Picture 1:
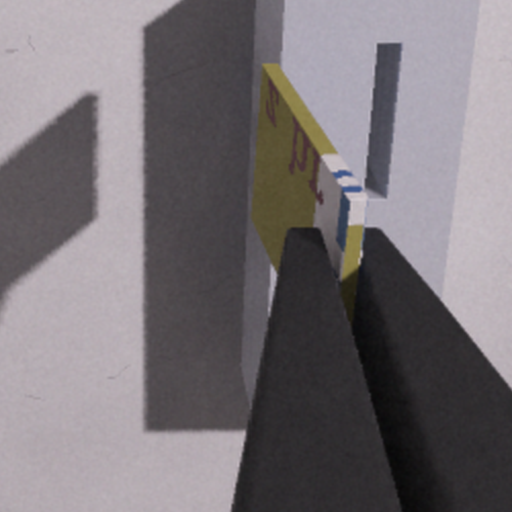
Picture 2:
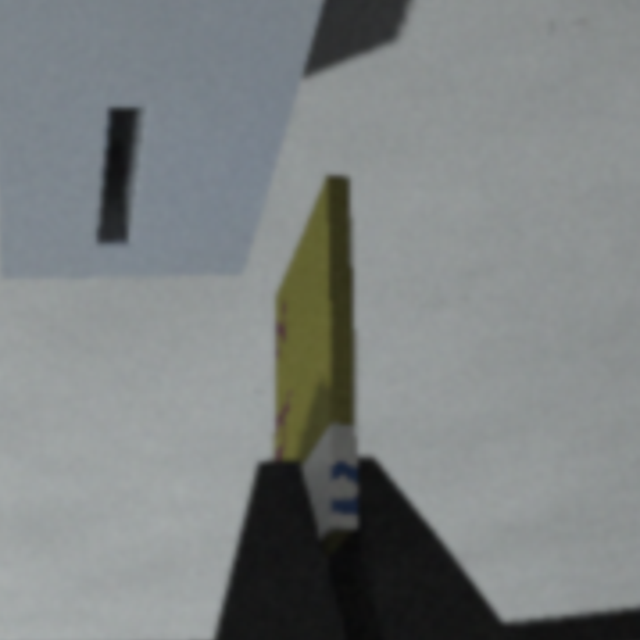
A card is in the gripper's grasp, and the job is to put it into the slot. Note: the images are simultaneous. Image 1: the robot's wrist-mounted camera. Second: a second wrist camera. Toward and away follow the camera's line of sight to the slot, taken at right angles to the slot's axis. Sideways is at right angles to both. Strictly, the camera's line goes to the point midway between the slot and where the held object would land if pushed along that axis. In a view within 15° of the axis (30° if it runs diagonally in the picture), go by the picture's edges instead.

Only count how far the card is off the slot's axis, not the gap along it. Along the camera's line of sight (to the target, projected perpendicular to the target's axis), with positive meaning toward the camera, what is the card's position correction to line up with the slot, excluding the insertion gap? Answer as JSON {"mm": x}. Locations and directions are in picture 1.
{"mm": -9}
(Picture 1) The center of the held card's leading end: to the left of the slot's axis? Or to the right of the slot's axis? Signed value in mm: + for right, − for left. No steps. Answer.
-16
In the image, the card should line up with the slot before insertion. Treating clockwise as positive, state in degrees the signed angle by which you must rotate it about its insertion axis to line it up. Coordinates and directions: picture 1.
-2°
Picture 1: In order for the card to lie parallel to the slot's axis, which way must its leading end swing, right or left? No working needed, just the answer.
right
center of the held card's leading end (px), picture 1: (263, 142)
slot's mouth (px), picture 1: (381, 124)
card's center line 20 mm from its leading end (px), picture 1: (310, 228)
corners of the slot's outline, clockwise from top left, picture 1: (377, 44), (401, 43), (385, 199), (363, 199)
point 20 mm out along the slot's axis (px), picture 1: (428, 204)
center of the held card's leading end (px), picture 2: (310, 239)
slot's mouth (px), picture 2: (120, 181)
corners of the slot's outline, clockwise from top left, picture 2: (110, 108), (147, 107), (128, 243), (97, 244)
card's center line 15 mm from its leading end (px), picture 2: (311, 384)
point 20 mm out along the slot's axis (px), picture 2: (131, 375)
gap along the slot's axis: 6 mm
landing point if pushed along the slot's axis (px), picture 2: (302, 184)
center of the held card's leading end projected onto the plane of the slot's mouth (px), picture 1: (255, 120)
